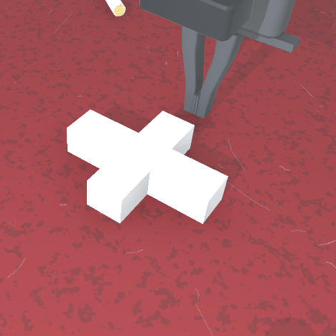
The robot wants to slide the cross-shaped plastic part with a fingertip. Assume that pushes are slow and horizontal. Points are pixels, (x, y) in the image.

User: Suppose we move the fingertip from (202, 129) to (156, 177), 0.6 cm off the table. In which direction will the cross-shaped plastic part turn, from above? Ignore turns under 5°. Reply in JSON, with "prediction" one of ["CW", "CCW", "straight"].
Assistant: {"prediction": "CW"}
